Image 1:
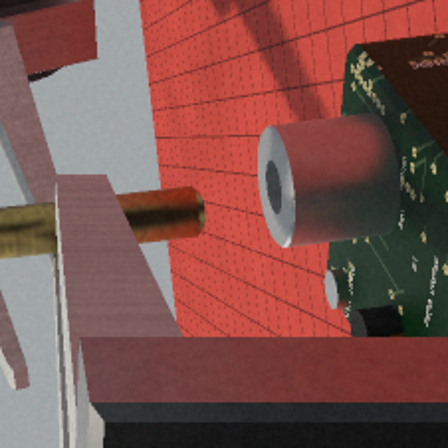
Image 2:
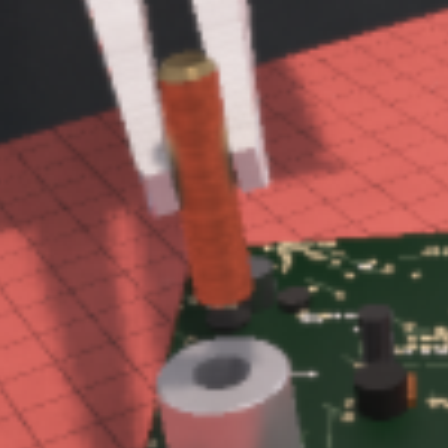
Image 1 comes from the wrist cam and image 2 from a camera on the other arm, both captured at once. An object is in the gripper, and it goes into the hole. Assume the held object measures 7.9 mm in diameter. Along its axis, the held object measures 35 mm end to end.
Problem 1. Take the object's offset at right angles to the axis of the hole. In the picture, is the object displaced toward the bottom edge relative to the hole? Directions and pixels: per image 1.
Yes
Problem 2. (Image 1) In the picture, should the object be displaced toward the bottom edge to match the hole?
No
